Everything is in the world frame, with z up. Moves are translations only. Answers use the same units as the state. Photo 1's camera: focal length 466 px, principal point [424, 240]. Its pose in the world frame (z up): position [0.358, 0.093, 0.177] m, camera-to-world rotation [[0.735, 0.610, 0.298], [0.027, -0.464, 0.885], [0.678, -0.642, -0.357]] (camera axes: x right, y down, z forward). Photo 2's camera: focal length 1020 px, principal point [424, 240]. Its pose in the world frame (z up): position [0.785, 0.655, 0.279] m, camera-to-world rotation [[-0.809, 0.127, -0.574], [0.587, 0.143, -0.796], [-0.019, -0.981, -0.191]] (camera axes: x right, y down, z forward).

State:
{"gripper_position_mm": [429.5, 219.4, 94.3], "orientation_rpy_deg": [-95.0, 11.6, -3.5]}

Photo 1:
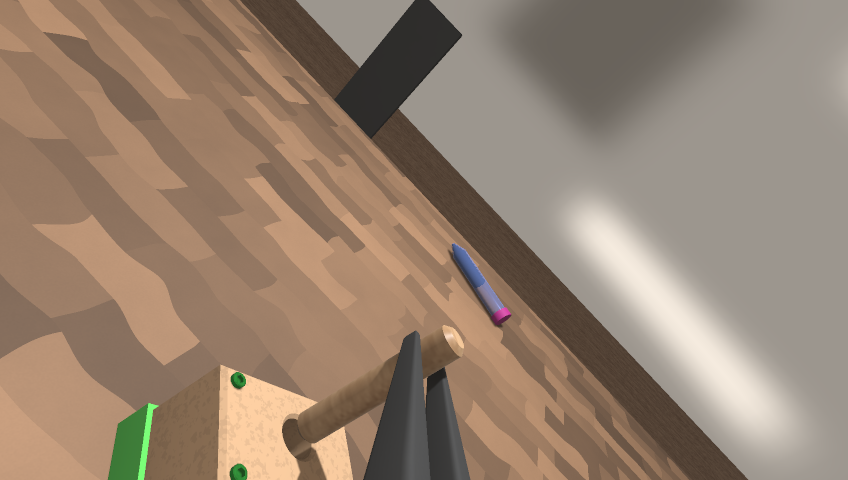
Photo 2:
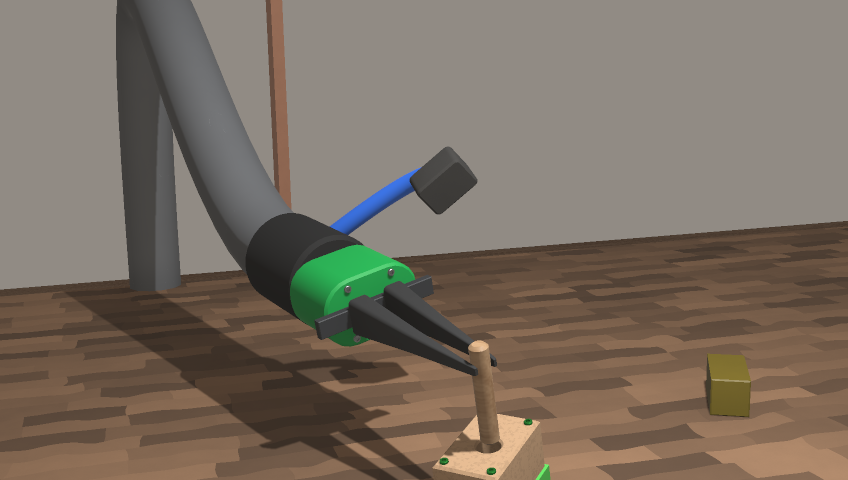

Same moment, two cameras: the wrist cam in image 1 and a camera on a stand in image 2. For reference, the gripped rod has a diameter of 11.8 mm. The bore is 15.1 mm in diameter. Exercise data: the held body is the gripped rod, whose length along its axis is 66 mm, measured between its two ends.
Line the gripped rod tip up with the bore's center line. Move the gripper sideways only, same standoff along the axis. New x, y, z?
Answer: [430.2, 218.3, 94.3]
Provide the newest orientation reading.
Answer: [-95.0, 11.6, -3.5]
